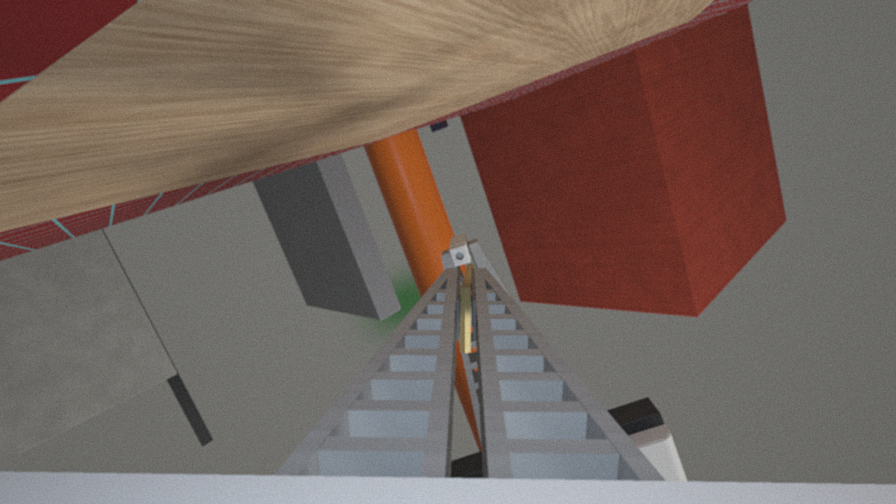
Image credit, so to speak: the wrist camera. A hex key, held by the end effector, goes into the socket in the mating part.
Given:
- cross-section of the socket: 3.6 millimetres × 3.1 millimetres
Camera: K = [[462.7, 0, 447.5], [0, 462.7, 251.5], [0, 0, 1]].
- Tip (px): (470, 267)
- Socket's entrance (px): (459, 256)
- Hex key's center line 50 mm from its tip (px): (465, 292)
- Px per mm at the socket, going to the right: 2.5
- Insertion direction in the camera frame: [0.04, -0.24, 0.97]
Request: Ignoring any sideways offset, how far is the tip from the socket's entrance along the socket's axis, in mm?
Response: Can't tell exactly when looking along the axis: probably 0 to 11 mm. A look from the side would settle it.
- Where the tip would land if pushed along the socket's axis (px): (470, 266)
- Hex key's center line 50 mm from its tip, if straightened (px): (472, 314)
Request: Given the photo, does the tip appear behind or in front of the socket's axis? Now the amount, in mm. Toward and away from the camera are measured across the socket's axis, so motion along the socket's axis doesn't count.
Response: Behind, 4 mm
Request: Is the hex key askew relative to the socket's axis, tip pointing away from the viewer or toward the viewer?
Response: Away
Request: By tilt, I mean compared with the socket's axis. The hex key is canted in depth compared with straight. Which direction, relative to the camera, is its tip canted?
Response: Away from the camera
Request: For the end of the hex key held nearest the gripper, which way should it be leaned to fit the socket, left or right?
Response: right
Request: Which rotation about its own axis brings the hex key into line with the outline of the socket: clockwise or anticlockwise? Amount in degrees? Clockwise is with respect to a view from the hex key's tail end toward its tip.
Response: Hard to tell from this view: somewhere between 9 deg anticlockwise and 38 deg anticlockwise. A closer look or another angle would help.
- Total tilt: 8 deg
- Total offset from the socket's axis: 6 mm
